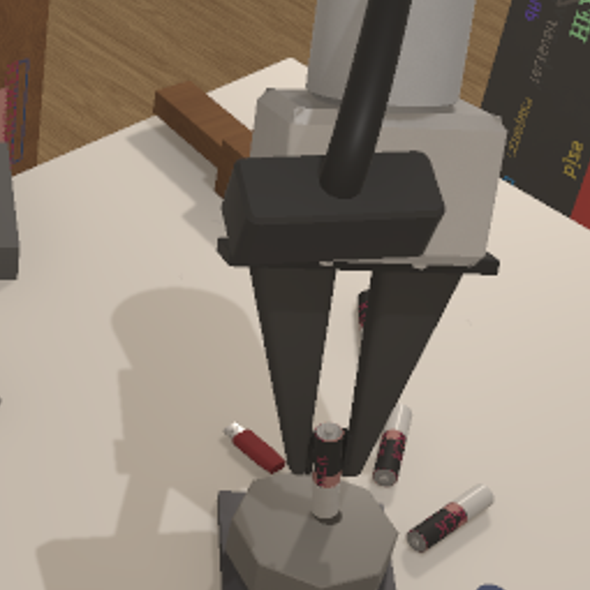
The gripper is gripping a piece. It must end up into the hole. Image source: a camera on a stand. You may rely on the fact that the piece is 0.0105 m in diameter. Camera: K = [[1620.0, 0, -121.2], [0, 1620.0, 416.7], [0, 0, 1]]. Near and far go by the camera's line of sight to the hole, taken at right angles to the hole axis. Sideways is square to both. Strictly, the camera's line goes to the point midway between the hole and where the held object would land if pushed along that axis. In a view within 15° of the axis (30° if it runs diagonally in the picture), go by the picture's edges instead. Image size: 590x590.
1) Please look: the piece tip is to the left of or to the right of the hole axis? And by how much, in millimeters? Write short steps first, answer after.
Tip at (324, 509), hole at (327, 514)
Gap along the axis ≈ 2.0 mm
Pushed straight in, it lands at (323, 512)
Its miss has a component of 3.8 px left
Scale that way ≈ 2.6 px/mm
Offset = 3.8 / 2.6 = 1.5 mm
Answer: Left, 1.5 mm
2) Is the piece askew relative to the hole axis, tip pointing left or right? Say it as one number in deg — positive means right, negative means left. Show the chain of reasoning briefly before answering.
Tip at (324, 509)
30 mm back along its center line: (327, 457)
If it were straight, that would be at (339, 455)
The difference has a component of 10.7 px left
At about 2.69 px/mm, that's 10.7 / 2.69 = 4.0 mm
Its back end leans asin(4.0 / 30) = 8° that way, so its tip points right
Answer: 8
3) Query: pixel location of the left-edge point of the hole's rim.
(313, 510)
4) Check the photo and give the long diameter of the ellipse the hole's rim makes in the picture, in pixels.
28 px
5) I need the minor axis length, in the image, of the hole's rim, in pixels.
19 px
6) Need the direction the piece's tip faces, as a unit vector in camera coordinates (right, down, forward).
[0.15, 0.71, 0.68]
